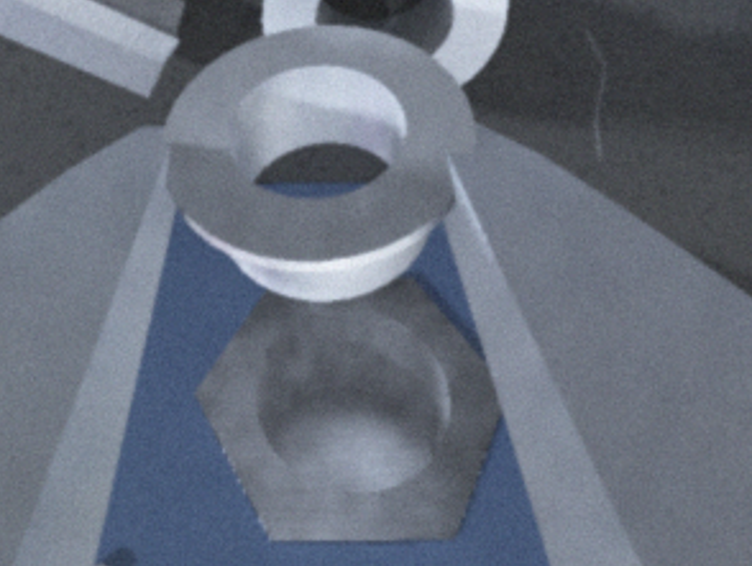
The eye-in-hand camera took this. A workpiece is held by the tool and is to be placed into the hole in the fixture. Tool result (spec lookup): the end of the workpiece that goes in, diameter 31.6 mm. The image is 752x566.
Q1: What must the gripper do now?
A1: Swing the workpiece's tail end 5° to the right and 5° further from the camera, pivoting on its leading end. Move the workpiece 0.57 cm to the right and 0.09 cm nearer to the camera. Then guide it straight in.
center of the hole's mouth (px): x=351, y=391
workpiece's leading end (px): x=325, y=204
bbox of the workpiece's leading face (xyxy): [220, 125, 433, 300]
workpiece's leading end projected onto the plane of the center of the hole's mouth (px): x=319, y=384
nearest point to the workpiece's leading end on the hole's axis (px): x=363, y=211
